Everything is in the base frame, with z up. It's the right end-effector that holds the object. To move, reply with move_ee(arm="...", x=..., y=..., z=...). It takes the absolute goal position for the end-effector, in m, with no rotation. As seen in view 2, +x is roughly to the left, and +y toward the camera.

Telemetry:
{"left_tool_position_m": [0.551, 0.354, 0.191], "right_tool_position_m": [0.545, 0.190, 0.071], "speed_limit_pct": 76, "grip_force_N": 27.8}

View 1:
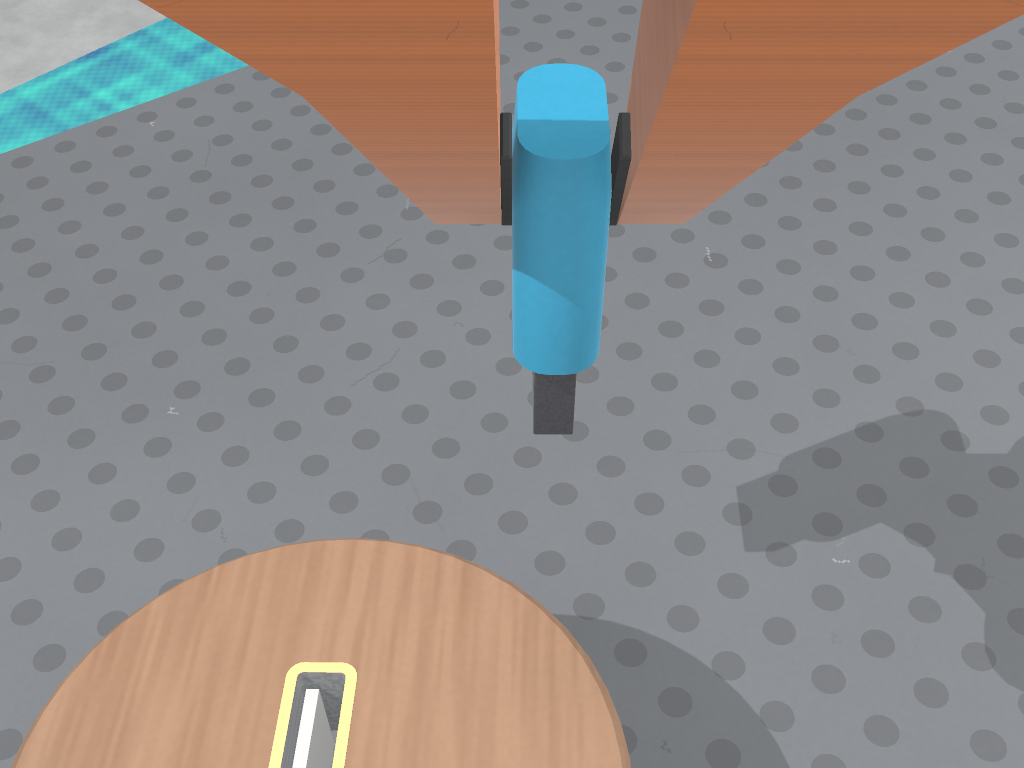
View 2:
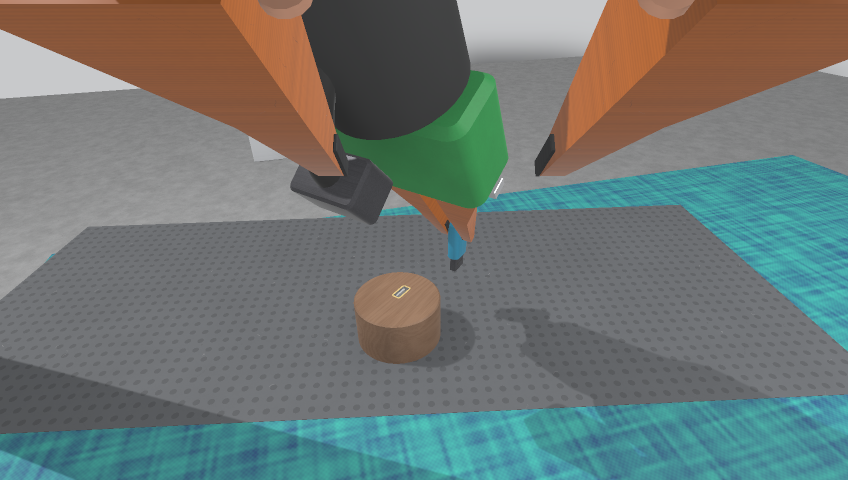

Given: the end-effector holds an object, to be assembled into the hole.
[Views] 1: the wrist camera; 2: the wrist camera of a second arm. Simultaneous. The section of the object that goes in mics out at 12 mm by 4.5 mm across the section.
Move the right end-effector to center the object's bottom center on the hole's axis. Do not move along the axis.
move_ee(arm="right", x=0.585, y=0.210, z=0.071)
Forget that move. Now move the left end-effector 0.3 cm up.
move_ee(arm="left", x=0.551, y=0.354, z=0.194)
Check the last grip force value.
27.8 N
